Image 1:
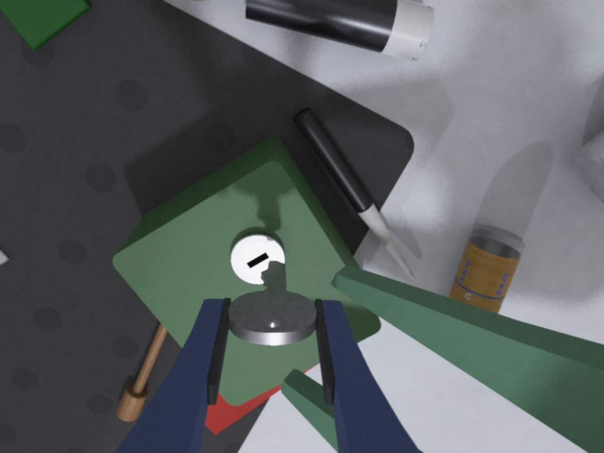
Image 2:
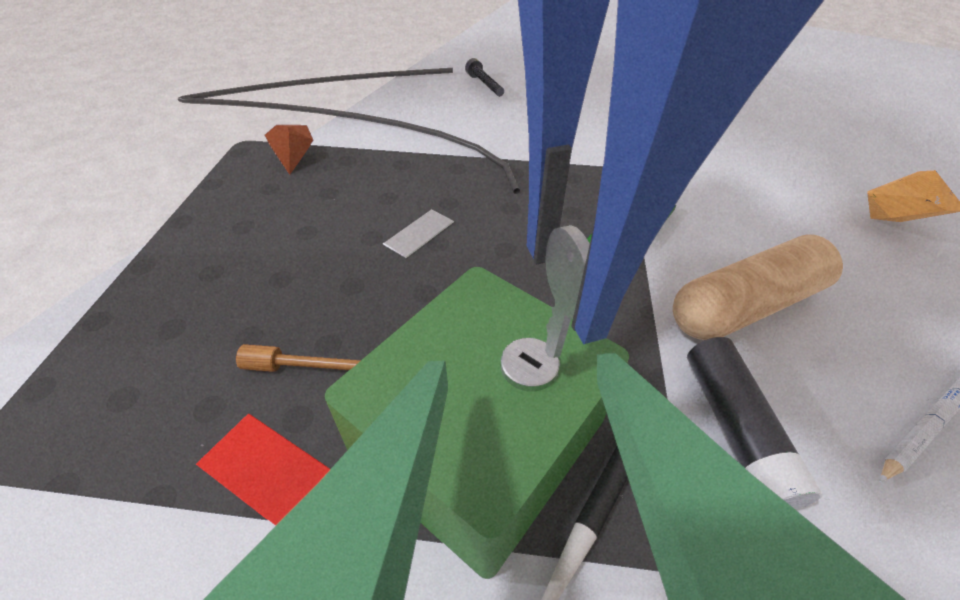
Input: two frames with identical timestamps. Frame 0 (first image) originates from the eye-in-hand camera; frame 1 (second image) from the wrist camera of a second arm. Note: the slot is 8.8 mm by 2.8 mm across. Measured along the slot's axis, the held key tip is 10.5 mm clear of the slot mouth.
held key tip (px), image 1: (273, 263)
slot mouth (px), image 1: (257, 260)
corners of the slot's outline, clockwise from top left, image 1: (245, 263), (265, 251), (269, 257), (250, 268)
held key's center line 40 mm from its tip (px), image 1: (272, 321)
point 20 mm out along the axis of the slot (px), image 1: (255, 285)
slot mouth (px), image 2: (530, 360)
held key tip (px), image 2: (550, 352)
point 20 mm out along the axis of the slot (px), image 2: (535, 324)
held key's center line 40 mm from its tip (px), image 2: (572, 264)
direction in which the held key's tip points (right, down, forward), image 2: [-0.05, 0.67, 0.74]
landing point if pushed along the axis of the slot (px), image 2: (546, 370)
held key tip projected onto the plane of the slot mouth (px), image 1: (273, 251)

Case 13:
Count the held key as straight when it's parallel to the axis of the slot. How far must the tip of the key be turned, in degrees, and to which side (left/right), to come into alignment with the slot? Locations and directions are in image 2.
1.9 degrees, right

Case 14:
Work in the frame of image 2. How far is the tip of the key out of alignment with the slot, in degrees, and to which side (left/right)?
1.9 degrees, left

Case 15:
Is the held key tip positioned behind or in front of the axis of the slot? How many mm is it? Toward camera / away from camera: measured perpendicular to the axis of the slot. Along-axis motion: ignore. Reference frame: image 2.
in front, 3.0 mm

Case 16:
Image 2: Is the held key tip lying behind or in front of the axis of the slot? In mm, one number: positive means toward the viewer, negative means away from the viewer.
+3.0

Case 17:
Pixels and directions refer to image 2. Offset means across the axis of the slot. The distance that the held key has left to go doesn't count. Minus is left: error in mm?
6.1 mm

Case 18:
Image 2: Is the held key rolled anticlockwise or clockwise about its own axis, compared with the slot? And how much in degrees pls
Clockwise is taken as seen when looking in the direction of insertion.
clockwise, 33.2 deg

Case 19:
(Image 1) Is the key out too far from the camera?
No

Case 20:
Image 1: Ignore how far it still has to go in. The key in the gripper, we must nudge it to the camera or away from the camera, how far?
Away from the camera, 3.9 mm.
